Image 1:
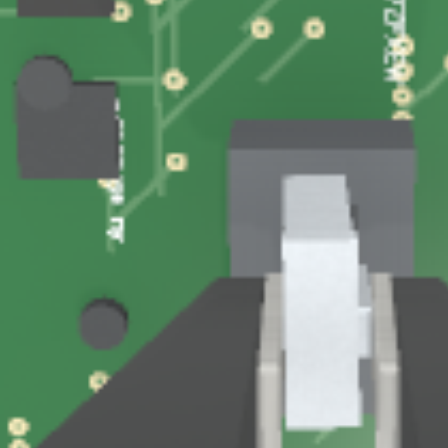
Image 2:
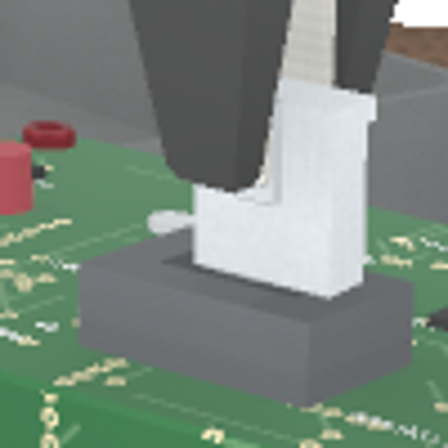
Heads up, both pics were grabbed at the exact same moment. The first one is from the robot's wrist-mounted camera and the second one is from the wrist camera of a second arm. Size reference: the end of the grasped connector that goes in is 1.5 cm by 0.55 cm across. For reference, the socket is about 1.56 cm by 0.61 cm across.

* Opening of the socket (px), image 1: [321, 284]
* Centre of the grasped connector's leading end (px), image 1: [315, 252]
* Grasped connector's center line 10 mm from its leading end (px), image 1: [318, 299]
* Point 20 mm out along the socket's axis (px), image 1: [320, 390]
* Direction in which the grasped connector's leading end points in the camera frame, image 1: [-0.04, -0.26, 0.97]
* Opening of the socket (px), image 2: [246, 272]
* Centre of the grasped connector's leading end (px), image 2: [279, 275]
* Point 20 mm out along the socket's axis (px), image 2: [251, 47]
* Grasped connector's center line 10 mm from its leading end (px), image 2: [279, 166]
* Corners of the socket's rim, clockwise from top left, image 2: [158, 262], [199, 248], [334, 282], [295, 297]
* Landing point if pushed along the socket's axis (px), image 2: [279, 278]
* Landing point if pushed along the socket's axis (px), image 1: [315, 250]
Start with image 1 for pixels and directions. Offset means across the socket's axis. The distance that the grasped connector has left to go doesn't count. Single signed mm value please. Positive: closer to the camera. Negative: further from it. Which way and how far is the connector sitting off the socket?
3.3
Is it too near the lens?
Yes
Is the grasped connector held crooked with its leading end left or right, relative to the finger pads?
Left
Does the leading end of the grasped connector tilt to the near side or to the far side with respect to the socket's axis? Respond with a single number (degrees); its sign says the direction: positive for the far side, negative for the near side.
0
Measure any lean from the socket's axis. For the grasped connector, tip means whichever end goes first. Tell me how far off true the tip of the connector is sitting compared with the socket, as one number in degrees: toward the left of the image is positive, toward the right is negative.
2°
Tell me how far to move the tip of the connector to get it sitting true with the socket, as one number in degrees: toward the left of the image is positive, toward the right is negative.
-2°
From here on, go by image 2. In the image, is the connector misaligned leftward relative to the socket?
No
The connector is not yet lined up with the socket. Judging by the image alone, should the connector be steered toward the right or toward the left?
Toward the left
